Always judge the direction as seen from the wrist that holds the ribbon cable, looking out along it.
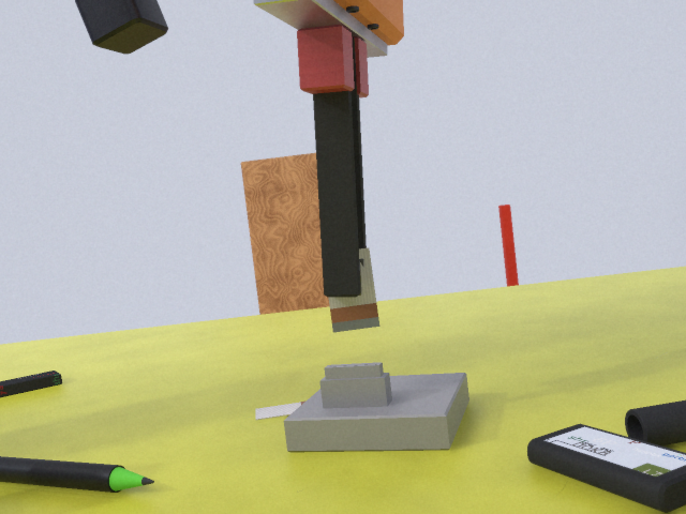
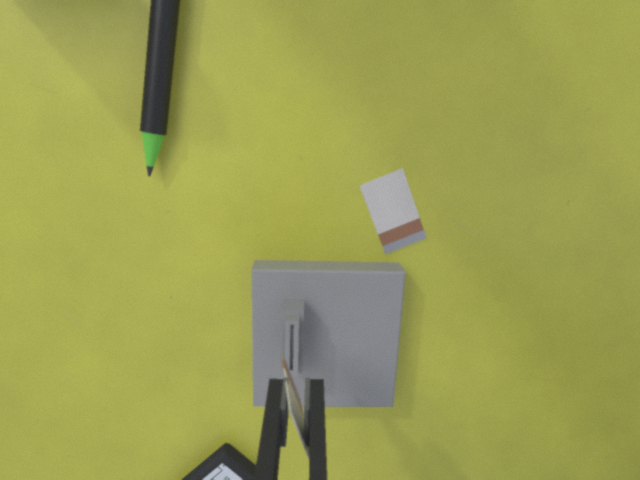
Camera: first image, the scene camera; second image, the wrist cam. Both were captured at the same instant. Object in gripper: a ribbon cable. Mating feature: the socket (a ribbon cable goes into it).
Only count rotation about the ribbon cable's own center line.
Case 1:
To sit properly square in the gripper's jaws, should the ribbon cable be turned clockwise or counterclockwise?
Clockwise
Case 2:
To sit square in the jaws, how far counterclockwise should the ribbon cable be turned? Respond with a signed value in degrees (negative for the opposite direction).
-19.1
